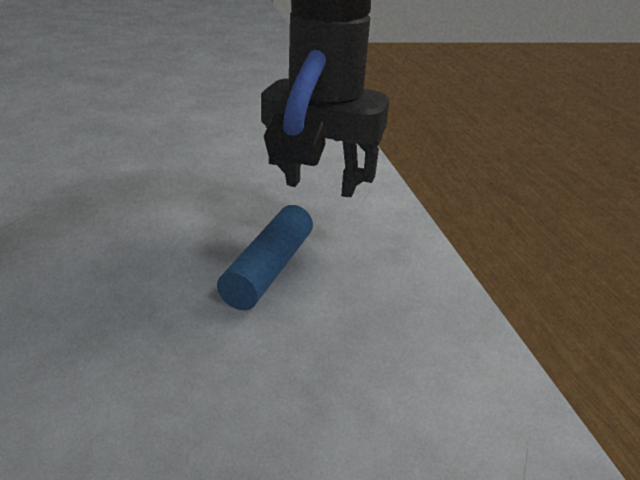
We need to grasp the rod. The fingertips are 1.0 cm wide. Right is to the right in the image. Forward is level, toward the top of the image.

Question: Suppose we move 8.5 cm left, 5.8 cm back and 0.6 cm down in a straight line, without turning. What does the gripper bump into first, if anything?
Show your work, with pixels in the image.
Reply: Path of the gripper's tip: (320, 188) to (211, 224)
Height above the table: 5.9 cm to 5.3 cm
Nothing is in the way.
Answer: Nothing
